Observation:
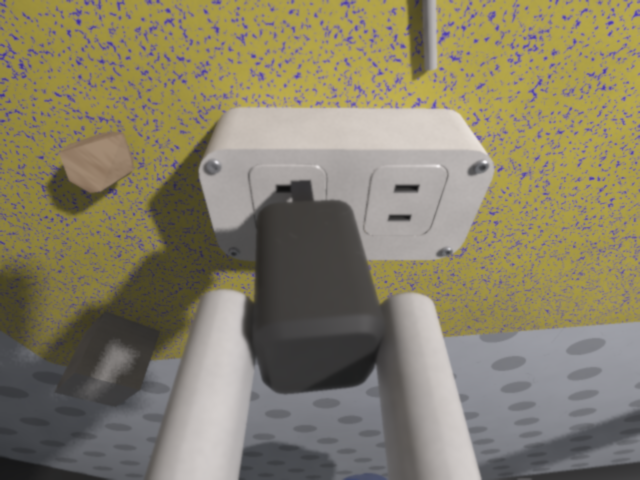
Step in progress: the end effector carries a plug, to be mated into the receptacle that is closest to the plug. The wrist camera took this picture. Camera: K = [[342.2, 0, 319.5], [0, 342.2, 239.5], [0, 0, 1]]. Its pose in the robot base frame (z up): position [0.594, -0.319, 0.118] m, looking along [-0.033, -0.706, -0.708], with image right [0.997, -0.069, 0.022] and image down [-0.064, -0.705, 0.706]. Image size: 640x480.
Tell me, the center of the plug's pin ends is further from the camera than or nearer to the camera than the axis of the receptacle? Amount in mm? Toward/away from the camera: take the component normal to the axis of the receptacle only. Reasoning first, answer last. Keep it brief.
Tip at (301,198), receptacle at (289,204)
Gap along the axis ≈ 2.3 mm
Pushed straight in, it lands at (301,193)
Its miss has a component of 11.1 px nearer to the camera
Scale that way ≈ 2.39 px/mm
Offset = 11.1 / 2.39 = 4.6 mm
=> 4.6 mm nearer
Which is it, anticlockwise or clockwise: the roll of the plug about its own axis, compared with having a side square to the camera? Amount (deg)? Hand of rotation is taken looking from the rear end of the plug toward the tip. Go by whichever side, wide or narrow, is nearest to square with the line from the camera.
4° clockwise
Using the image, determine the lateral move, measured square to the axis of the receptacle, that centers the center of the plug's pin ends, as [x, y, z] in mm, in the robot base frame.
[-4.5, -4.0, 0.0]
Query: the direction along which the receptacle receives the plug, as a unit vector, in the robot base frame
[0.00, 0.00, -1.00]
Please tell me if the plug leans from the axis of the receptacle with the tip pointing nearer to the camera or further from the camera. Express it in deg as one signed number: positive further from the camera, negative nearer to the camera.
1
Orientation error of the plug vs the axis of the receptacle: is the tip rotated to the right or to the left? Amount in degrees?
5° left
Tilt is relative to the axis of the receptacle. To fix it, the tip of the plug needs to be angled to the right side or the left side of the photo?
It needs to be angled to the right side.
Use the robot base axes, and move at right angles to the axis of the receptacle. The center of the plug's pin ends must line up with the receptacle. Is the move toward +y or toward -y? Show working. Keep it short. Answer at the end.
Move to the right ≈ -3.8 mm, along [0.99, -0.16, 0.00]
Move further from the camera ≈ 4.6 mm, along [-0.16, -0.99, 0.00]
y: -3.8 × -0.16 + 4.6 × -0.99 = -3.9 mm
=> -y
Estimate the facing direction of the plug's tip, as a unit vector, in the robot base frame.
[-0.09, 0.00, -1.00]
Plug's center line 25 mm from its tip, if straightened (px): (299,255)
